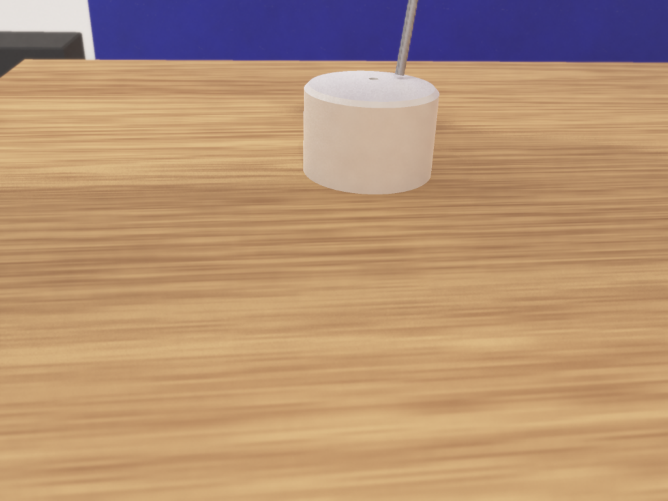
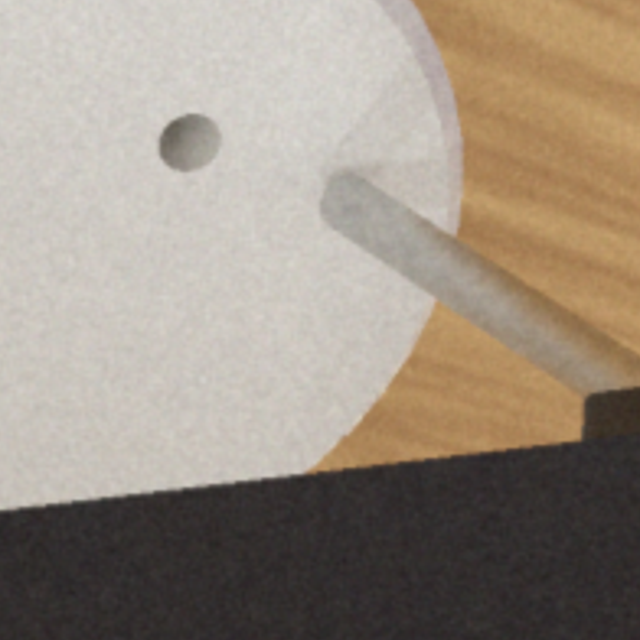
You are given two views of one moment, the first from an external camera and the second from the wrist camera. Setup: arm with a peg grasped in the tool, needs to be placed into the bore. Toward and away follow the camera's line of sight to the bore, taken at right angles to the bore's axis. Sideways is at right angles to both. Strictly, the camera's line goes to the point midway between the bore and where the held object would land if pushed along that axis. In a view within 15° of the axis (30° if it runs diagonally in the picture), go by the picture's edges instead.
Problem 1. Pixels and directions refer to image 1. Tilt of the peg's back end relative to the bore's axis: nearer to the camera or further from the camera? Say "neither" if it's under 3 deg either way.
further

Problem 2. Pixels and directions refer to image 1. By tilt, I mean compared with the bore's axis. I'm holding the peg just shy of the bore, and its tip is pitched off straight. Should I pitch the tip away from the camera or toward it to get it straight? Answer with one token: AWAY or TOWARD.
AWAY

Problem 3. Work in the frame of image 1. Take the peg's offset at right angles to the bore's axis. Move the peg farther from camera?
No

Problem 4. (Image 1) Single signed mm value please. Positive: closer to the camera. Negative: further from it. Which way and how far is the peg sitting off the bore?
-2.7

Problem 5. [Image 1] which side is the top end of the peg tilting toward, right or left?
right

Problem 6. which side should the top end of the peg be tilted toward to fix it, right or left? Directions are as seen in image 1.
left
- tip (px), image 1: (399,75)
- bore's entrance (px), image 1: (373,78)
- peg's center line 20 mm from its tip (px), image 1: (408,27)
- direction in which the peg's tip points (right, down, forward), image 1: [-0.16, 0.95, 0.27]
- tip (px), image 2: (344,201)
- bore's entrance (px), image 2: (189,143)
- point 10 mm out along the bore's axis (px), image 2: (241,220)
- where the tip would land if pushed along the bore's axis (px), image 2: (336,190)
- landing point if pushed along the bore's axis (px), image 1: (399,78)

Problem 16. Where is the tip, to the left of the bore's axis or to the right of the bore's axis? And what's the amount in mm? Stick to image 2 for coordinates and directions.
6.0 mm right

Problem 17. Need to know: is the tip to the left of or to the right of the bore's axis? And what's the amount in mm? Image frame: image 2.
6.0 mm right
